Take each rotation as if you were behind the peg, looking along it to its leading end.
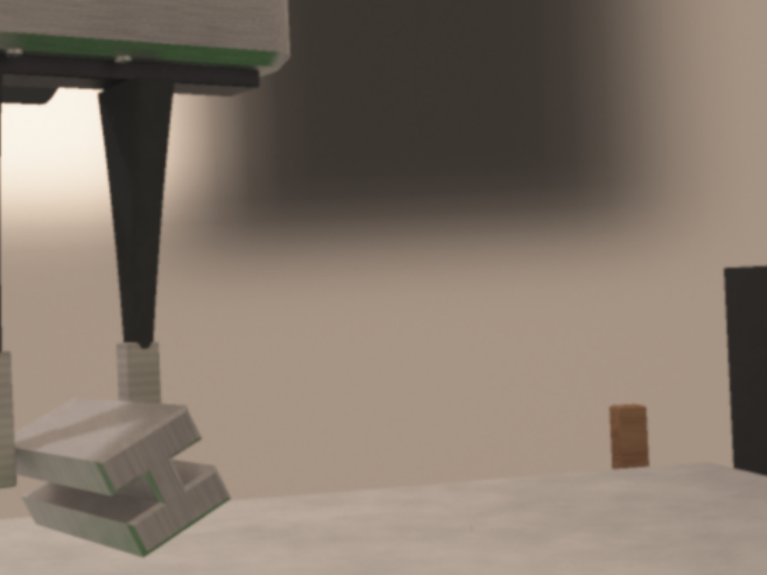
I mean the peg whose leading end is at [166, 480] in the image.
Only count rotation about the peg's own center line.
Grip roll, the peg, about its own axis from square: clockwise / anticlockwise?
Clockwise
